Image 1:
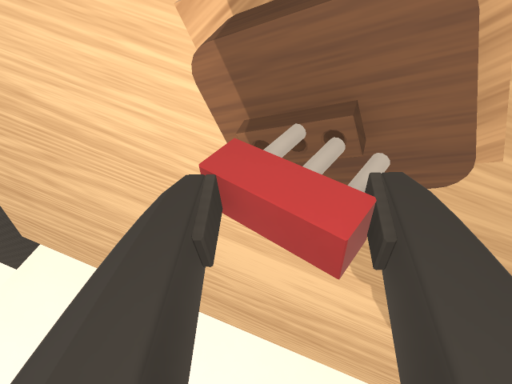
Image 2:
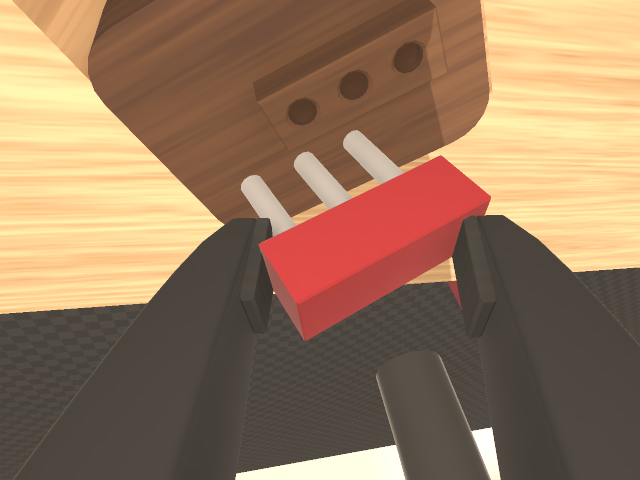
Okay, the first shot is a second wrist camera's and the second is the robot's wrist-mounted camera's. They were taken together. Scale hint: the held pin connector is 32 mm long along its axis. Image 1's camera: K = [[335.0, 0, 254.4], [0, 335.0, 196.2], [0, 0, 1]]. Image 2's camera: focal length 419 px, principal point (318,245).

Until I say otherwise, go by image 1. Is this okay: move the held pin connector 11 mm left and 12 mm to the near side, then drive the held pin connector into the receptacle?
No. That move goes the wrong way. Tilt the held pin connector's rear end 19 degrees right, pivoting on its leading end. Turn it 19 degrees counterclockwise, as seen from its rear end. Move the held pin connector 11 mm left and 12 mm to the far side. Then push it straight in.
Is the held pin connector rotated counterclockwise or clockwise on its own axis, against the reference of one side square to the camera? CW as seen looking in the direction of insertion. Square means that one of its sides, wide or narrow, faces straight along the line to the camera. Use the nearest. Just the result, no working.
Counterclockwise
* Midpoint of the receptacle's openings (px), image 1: (295,145)
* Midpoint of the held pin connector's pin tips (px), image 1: (337,145)
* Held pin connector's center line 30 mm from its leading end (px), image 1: (270,213)
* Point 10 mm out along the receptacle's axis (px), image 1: (287,165)
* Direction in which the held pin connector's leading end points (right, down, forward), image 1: [0.62, -0.57, 0.54]
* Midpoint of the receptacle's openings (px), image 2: (355,87)
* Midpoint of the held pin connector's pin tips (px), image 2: (303,161)
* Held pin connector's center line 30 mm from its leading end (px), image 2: (390,260)
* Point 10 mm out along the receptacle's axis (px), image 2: (368,114)
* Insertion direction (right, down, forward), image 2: [-0.20, -0.75, 0.63]
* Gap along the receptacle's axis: 9 mm
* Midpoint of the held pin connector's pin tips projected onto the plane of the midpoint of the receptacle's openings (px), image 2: (296,137)
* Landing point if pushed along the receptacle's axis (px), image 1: (342,126)
